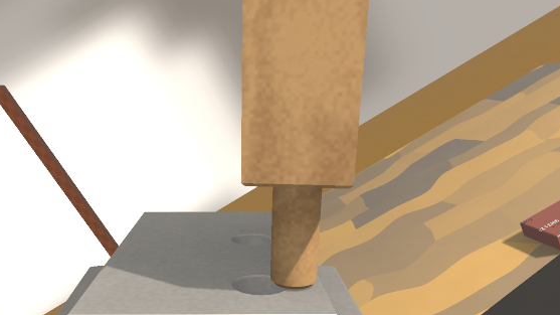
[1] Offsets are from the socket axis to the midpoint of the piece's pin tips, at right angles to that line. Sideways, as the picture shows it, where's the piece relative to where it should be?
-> Too far right
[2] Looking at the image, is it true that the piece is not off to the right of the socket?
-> No
